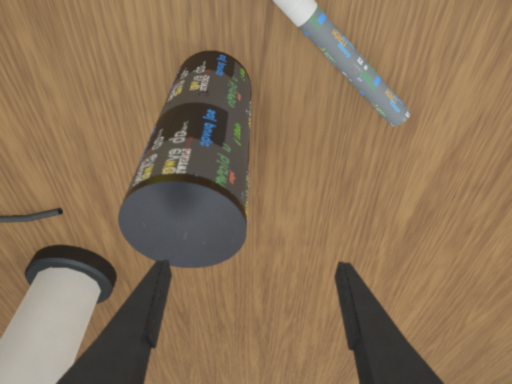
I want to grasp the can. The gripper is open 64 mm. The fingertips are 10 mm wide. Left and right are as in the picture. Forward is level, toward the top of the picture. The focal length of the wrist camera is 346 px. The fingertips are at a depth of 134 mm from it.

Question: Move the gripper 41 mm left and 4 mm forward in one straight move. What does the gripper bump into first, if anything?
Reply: Nothing

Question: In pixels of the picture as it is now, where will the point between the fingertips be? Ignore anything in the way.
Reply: (145, 261)

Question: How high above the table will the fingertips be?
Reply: 151 mm

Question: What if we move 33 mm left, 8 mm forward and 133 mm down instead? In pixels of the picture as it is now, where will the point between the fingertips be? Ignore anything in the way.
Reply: (206, 93)

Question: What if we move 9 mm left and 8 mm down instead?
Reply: (232, 250)

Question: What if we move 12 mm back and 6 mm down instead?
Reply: (253, 272)

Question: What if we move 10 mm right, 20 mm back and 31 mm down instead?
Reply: (274, 240)

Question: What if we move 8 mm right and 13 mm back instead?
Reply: (272, 287)

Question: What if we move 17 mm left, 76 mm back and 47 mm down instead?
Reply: (228, 278)

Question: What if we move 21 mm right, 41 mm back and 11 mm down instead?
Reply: (296, 299)
